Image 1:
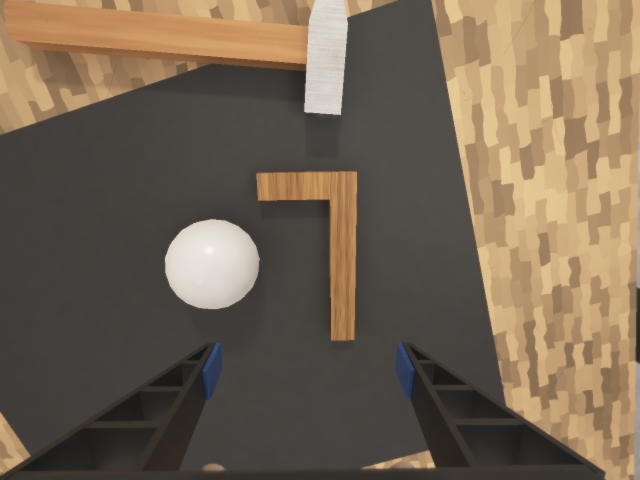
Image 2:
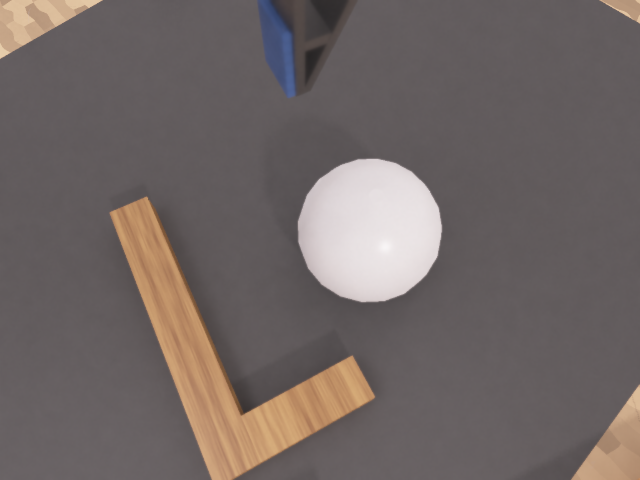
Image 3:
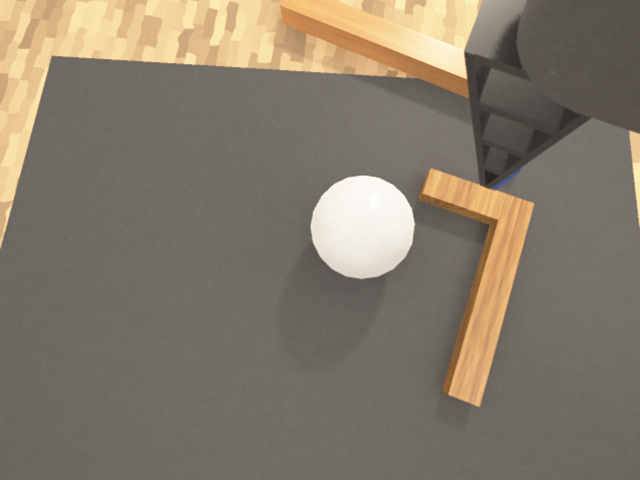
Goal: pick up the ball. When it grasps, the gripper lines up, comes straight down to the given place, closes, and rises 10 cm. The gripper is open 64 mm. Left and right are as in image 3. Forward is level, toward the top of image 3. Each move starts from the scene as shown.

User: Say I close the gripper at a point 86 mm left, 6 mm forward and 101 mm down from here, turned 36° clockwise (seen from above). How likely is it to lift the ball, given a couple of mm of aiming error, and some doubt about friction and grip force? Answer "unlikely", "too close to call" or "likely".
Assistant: unlikely

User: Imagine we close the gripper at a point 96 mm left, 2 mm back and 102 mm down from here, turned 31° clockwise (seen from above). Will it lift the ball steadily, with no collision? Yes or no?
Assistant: No

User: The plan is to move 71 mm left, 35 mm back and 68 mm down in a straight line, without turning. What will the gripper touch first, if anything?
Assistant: Nothing

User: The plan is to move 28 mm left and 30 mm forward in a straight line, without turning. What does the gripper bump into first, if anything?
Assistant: Nothing

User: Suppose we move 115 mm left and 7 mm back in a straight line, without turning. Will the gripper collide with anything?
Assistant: No
